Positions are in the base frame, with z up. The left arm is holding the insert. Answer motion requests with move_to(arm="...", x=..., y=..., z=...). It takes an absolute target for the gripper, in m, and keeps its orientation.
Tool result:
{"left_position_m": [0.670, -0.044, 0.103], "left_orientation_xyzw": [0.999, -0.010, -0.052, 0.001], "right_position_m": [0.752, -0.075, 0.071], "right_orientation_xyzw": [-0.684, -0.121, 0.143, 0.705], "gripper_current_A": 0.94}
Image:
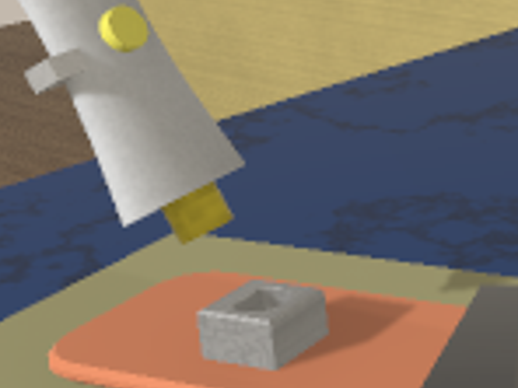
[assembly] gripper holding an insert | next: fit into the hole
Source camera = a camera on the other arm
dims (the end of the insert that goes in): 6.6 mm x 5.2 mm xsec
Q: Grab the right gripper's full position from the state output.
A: [0.752, -0.075, 0.071]
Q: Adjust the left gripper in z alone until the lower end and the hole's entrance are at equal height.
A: move_to(arm="left", x=0.670, y=-0.044, z=0.095)
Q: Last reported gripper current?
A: 0.94 A
